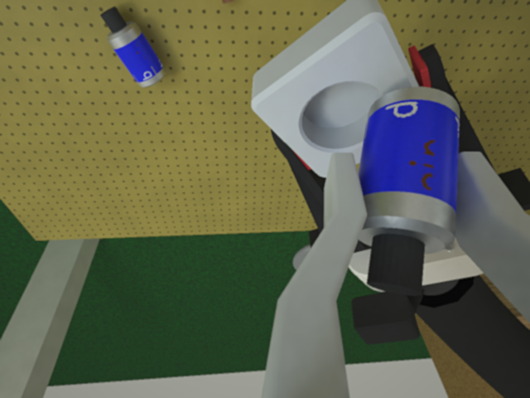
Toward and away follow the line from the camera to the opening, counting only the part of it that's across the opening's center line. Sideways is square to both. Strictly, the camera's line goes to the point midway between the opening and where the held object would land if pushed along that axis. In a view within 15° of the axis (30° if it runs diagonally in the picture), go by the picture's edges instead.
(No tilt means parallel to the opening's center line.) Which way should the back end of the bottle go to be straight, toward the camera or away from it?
Toward the camera, by 8°.
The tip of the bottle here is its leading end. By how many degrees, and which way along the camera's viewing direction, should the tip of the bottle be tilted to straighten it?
8° away from the camera
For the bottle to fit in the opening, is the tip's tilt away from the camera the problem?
No
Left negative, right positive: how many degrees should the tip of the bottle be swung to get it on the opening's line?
-20°
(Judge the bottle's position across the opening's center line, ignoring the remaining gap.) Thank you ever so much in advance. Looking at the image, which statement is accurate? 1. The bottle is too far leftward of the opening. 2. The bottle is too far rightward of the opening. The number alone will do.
2
